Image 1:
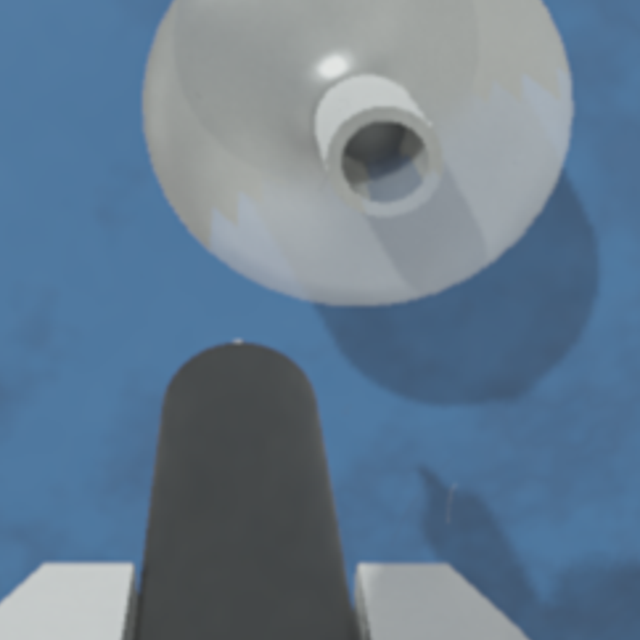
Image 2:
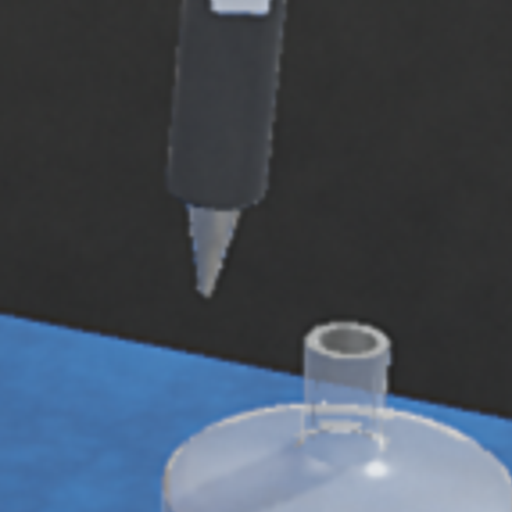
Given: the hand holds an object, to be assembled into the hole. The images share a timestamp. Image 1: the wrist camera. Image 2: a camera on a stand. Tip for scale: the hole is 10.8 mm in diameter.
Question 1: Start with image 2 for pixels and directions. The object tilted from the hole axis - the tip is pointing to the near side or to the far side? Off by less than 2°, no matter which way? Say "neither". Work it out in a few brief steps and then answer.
Tip at (205, 292)
50 mm back along its center line: (230, 35)
If it were straight, that would be at (214, 32)
The difference has a component of 1.2 px to the near side
At about 1.78 px/mm, that's 1.2 / 1.78 = 0.7 mm
Its tail end leans asin(0.7 / 50) = 1° that way, so its tip points to the far side
Answer: neither
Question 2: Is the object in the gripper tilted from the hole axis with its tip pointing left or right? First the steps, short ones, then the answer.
Tip at (205, 292)
50 mm back along its center line: (230, 35)
If it were straight, that would be at (214, 32)
The difference has a component of 16.6 px right
At about 5.7 px/mm, that's 16.6 / 5.7 = 2.9 mm
Its tail end leans asin(2.9 / 50) = 3° that way, so its tip points left
Answer: Left
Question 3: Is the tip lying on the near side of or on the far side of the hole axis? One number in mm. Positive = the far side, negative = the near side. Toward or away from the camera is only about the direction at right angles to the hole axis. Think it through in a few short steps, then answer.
Image 2: tip at (205, 292), hole at (347, 341)
Image 1: tip at (238, 346), hole at (385, 162)
Let g be the gap along the axis, d the offset away from image 2's camera, and s the offset to the right in image 2
s ≈ -26.0 mm
In image 2 it looks 7.3 mm out along the axis: 0.91 g + 0.42 d + 0.01 s = 7.3
In image 1 it looks -27.6 mm across the axis (right is positive): -0.89 d + 0.46 s = -27.6
Solving: g = 0.2 mm, d = 17.6 mm
Answer: 17.6
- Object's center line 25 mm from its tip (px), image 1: (240, 430)
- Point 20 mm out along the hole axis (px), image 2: (353, 236)
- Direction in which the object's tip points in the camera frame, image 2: [-0.10, 0.92, 0.38]
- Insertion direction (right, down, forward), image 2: [-0.04, 0.93, 0.37]
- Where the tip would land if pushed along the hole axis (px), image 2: (205, 293)
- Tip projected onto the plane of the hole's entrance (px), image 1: (238, 346)
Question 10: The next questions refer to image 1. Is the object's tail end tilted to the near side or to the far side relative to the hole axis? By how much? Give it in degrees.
3° to the near side
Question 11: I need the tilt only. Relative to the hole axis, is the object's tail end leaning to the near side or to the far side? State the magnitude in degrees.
3° to the near side
